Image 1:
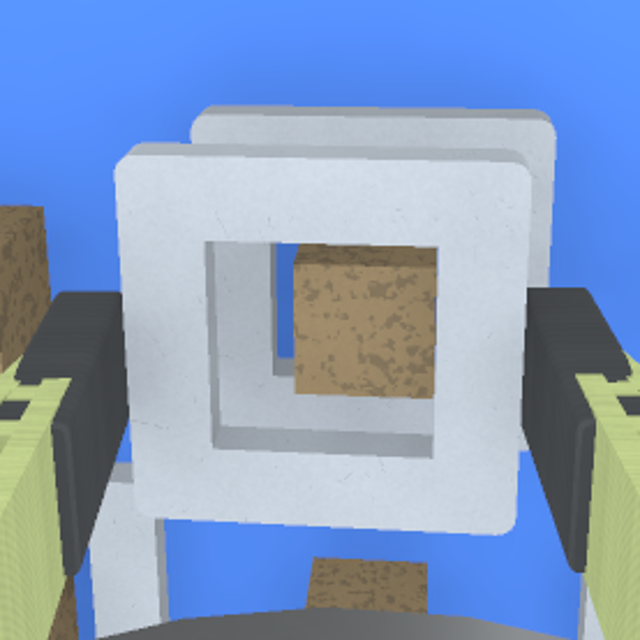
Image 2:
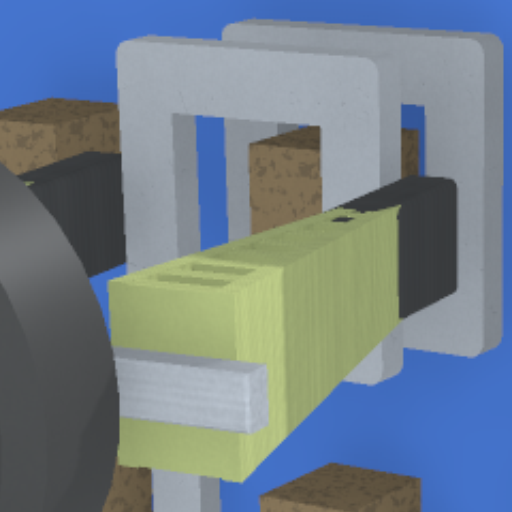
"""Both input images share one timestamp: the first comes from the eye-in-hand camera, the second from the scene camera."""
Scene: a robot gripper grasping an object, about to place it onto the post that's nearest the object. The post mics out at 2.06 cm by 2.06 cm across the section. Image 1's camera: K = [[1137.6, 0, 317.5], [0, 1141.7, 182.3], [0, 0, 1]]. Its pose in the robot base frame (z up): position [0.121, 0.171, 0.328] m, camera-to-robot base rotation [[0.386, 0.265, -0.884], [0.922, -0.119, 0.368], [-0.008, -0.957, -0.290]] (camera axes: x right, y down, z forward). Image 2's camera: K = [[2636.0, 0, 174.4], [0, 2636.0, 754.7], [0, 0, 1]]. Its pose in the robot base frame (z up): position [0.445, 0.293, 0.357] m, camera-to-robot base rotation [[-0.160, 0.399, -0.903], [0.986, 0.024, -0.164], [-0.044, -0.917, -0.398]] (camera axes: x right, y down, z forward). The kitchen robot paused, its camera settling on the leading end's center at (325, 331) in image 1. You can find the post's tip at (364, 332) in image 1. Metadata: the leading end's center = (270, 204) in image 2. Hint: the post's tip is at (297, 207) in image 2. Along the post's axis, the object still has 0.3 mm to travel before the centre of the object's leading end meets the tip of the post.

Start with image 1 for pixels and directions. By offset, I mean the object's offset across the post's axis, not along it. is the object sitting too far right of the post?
no
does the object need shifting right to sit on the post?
yes
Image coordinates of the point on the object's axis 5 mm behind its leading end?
(322, 346)
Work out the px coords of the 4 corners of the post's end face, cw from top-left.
(292, 264), (436, 267), (433, 399), (294, 393)
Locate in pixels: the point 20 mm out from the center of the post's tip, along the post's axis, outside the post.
(355, 397)
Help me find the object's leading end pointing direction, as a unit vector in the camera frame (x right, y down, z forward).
[0.10, -0.29, 0.95]
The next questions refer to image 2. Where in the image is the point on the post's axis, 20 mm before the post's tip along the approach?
(230, 229)
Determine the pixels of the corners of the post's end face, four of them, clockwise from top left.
(248, 143), (344, 153), (346, 270), (251, 258)
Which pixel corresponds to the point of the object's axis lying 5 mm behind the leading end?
(253, 209)
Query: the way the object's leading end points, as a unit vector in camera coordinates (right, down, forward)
[0.61, -0.34, 0.72]
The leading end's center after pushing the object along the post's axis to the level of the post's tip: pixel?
(271, 203)
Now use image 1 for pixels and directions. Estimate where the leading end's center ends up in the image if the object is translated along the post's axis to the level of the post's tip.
(325, 330)
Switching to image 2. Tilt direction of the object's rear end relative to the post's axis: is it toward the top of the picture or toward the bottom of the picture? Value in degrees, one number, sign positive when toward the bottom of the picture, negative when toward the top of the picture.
0
